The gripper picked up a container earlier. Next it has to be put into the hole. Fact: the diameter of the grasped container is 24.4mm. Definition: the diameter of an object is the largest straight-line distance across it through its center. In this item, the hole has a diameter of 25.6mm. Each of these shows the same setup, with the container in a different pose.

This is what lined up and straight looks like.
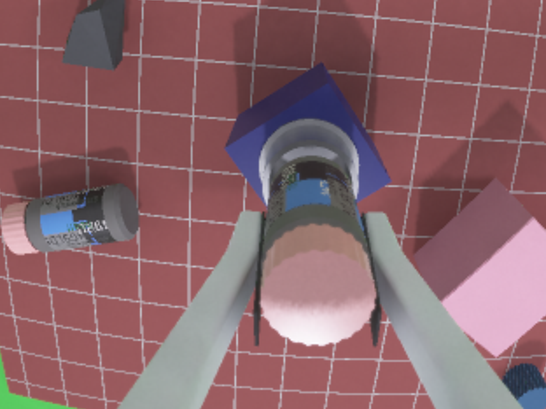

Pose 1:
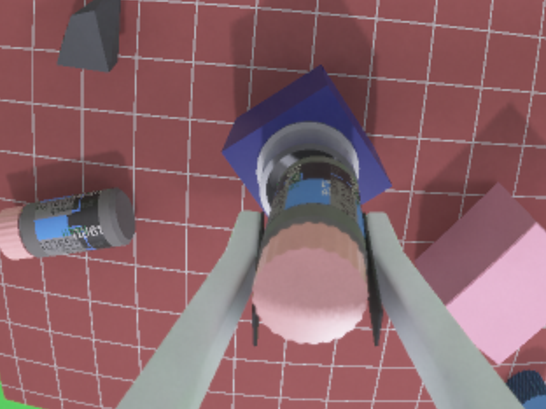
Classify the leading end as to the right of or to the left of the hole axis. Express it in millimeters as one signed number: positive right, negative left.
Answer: +2.5
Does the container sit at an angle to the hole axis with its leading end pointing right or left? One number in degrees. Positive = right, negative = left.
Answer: +4
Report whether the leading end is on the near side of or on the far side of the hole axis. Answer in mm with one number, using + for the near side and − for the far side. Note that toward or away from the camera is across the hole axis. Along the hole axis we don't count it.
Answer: -0.7
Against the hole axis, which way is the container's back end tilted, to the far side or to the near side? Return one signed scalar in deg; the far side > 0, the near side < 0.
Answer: 0
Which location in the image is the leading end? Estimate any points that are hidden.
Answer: (317, 193)
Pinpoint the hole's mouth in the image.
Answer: (309, 190)
